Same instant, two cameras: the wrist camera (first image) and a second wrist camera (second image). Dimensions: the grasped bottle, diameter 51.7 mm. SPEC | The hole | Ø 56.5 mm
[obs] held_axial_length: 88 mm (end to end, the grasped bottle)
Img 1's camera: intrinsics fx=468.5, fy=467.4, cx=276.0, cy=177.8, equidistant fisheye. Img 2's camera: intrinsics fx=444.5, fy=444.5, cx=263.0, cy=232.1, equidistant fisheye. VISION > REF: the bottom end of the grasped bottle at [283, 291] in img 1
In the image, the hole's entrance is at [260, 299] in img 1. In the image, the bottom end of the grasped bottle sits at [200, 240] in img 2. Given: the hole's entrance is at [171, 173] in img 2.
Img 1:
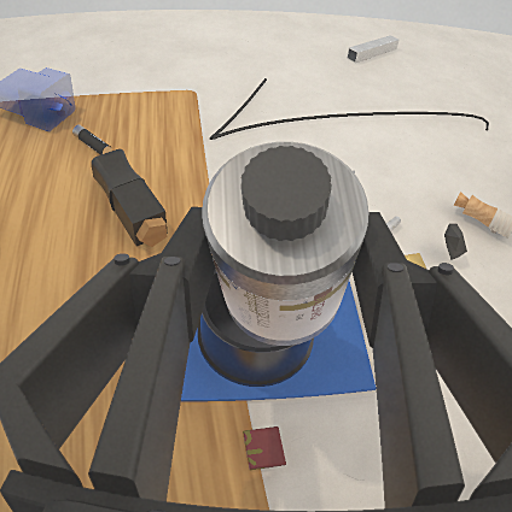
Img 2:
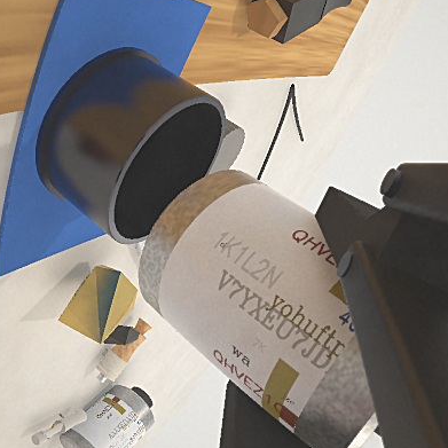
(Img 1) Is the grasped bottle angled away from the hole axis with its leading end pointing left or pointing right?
right
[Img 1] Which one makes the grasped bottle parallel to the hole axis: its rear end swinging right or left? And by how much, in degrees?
right, 4°
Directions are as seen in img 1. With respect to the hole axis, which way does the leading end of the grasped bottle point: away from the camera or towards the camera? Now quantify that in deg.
away, 15°
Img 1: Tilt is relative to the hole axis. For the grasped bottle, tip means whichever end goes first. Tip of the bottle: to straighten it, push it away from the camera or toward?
Toward
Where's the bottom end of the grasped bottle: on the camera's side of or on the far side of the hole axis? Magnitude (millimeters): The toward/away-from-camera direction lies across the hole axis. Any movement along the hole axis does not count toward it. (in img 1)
camera's side, 12 mm
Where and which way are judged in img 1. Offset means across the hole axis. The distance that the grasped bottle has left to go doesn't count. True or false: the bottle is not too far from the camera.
True
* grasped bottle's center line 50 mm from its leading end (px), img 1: [284, 241]
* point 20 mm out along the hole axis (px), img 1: [264, 275]
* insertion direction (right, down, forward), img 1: [-0.11, 0.75, 0.65]
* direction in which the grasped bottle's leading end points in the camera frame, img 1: [0.00, 0.56, 0.83]
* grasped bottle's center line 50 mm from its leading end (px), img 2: [325, 334]
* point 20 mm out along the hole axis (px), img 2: [215, 204]
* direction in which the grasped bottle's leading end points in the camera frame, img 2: [-0.73, -0.50, 0.46]
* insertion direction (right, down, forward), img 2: [-0.80, -0.56, 0.20]
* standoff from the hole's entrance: 26 mm
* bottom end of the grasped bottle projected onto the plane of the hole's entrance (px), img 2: [141, 196]
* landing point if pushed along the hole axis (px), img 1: [276, 321]
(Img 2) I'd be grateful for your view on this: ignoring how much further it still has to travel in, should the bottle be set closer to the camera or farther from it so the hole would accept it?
farther
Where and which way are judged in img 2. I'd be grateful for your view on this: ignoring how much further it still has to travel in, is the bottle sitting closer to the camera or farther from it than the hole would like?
closer
